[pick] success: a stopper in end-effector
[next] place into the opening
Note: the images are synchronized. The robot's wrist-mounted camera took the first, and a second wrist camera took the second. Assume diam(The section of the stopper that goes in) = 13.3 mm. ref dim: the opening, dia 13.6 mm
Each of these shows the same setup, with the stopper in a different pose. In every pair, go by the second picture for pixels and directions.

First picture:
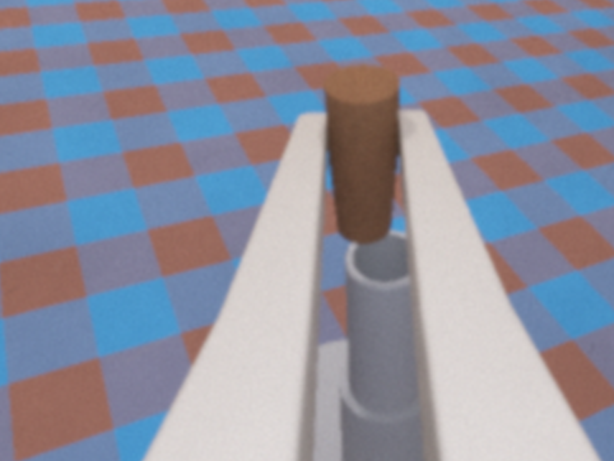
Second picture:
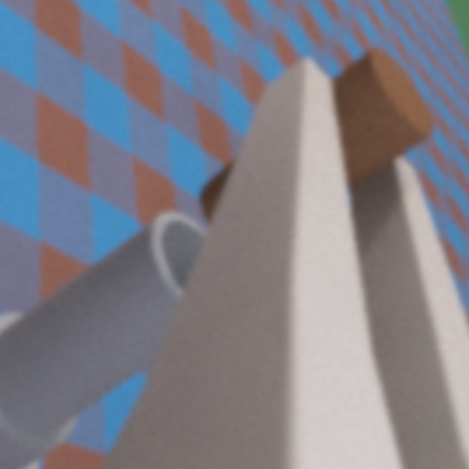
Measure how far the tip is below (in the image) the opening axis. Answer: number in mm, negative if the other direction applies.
-3
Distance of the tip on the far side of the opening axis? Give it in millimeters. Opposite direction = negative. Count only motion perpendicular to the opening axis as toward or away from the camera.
-4
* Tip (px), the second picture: (225, 217)

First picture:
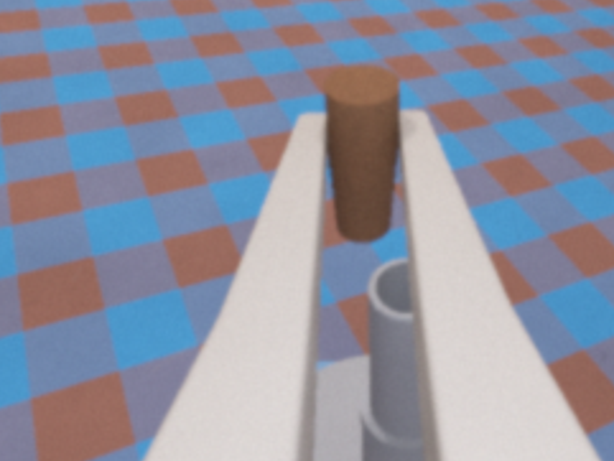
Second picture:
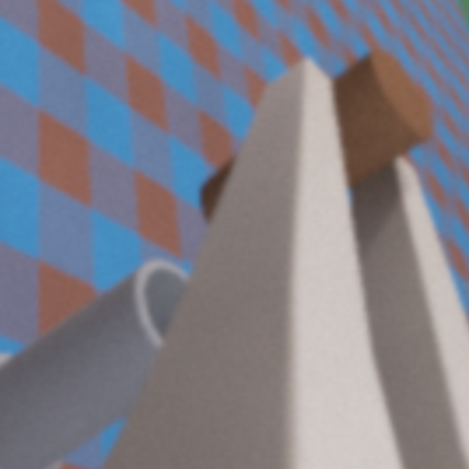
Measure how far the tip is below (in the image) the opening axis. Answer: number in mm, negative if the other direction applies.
-7
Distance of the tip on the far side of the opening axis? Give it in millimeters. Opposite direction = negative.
-5
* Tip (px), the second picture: (224, 214)
